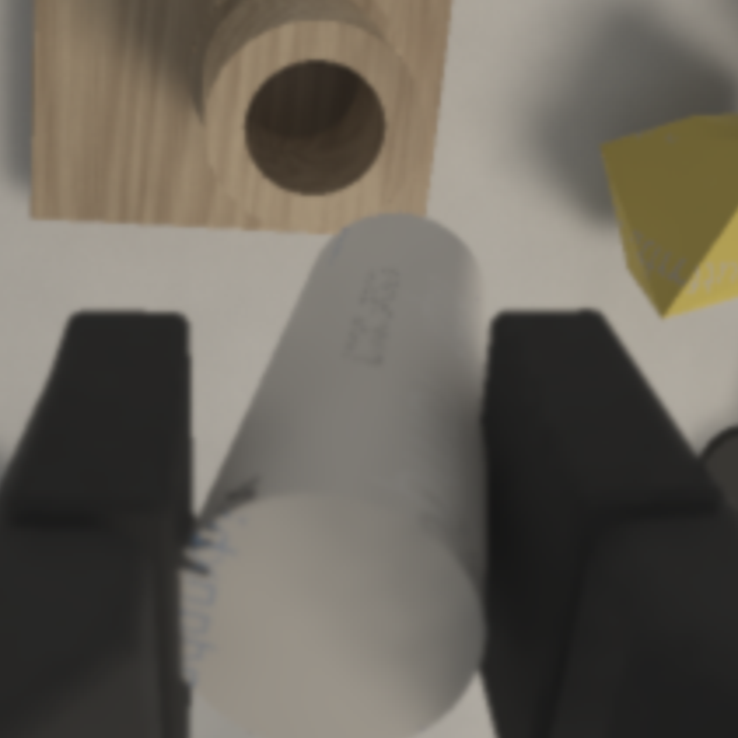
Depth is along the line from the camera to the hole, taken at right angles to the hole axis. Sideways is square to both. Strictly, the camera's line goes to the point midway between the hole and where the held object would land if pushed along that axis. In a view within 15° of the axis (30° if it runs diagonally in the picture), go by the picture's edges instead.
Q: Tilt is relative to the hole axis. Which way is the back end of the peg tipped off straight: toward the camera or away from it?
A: The back end is tipped toward the camera.
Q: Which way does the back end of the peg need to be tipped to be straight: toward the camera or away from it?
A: The back end needs to be tipped away from the camera.
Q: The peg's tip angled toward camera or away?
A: away
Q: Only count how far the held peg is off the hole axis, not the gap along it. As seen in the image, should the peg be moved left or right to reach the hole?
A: Left
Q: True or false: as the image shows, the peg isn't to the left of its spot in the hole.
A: True
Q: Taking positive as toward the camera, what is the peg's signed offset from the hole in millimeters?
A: -5.5 mm
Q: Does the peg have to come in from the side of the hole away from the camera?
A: Yes
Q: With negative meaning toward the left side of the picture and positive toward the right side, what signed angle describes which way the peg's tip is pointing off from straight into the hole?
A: +11°
